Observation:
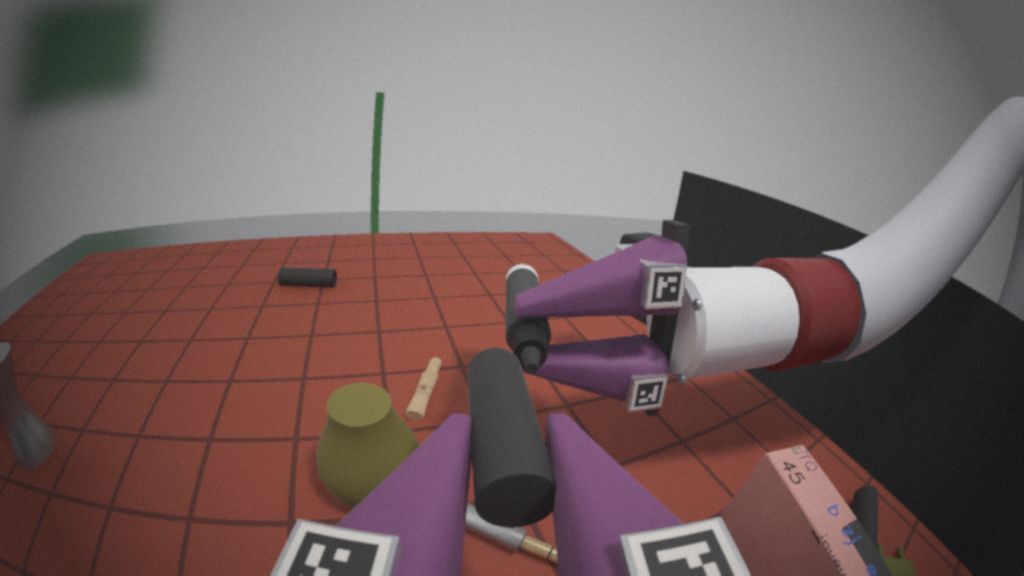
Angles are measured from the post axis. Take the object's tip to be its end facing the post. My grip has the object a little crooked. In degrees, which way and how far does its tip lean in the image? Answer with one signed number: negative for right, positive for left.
6.5°
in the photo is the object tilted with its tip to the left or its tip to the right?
left
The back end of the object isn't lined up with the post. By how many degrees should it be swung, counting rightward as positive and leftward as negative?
-6.5°
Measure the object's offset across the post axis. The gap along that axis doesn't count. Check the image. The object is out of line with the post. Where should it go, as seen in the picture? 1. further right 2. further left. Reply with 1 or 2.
1
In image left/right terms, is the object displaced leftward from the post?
Yes
